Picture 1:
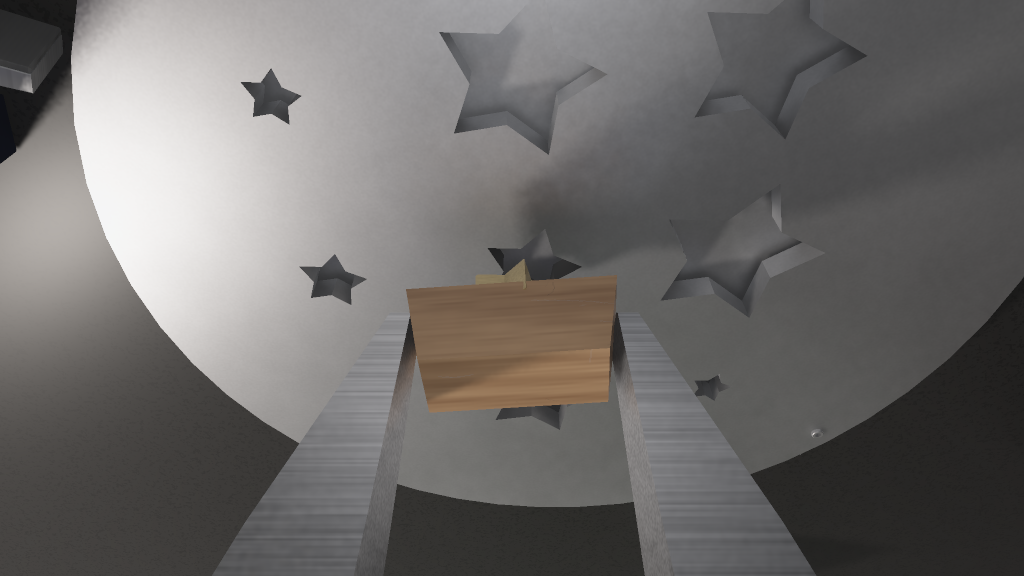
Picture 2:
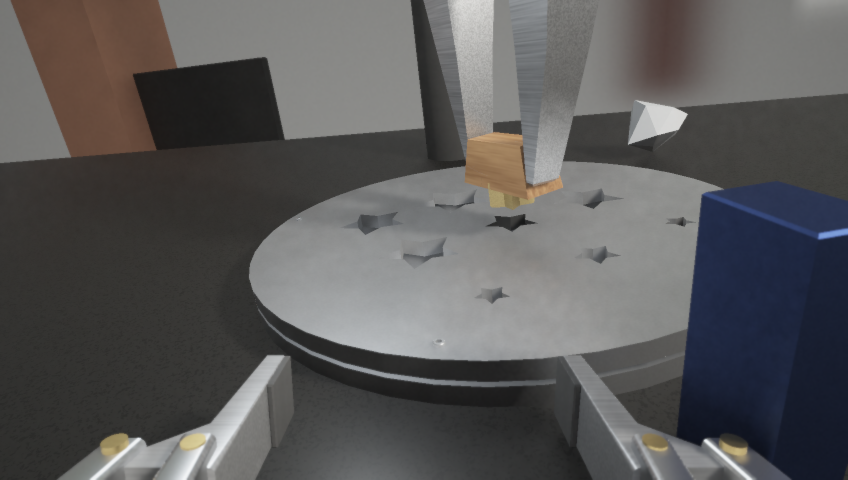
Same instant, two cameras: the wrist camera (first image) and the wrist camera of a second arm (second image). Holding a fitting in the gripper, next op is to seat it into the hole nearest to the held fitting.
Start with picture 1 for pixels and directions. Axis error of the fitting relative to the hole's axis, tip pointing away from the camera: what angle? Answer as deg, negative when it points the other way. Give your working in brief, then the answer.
If it were straight, the fitting would be seen about 40° from end-on
It's seen about 38° from end-on
Its back end leans 40 - 38 = 2° towards the camera, so its tip points away from the camera
Final answer: 2
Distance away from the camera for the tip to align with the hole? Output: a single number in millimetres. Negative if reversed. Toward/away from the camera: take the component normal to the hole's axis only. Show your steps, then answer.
Picture 1: tip at [513, 291], hole at [531, 269]
Picture 2: tip at [512, 203], hole at [510, 221]
Let g be the gap along the axis, d the offset away from picture 1's camera, and s the offset to the right in picture 1
s ≈ -5.0 mm
In picture 1 it looks 5.6 mm out along the axis: 0.62 g + 0.78 d + 0.02 s = 5.6
In picture 2 it looks 9.4 mm out along the axis: 0.94 g + 0.2 d + 0.28 s = 9.4
Solving: g = 12.0 mm, d = -2.2 mm
Final answer: 2.2
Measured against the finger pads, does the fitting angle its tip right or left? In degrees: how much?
Left, 1°
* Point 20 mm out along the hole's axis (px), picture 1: [533, 318]
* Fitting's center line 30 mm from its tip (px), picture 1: [515, 373]
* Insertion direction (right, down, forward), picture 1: [0.00, -0.64, 0.77]
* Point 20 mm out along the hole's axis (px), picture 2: [509, 185]
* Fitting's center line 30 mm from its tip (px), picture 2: [506, 144]
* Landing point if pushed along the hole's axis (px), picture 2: [513, 225]
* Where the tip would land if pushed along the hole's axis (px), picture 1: [513, 263]
